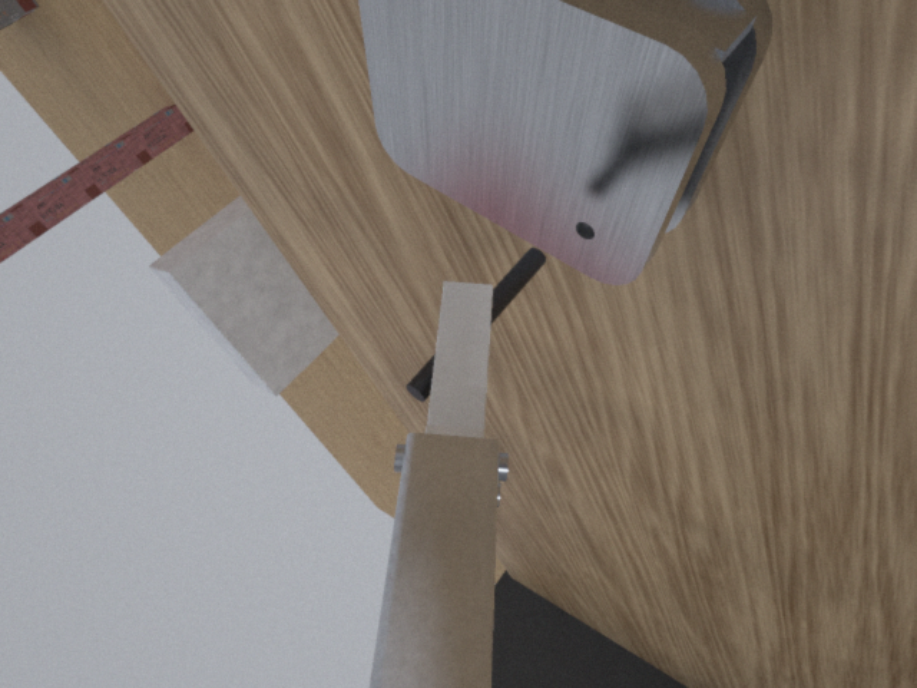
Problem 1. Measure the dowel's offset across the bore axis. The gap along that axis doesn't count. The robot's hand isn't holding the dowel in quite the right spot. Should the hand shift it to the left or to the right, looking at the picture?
It should shift it to the right.

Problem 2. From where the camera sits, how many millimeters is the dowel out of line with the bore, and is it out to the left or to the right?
4.9 mm, to the left

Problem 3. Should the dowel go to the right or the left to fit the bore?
It should go to the right.

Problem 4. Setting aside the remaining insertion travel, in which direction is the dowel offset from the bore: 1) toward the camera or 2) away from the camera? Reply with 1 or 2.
2
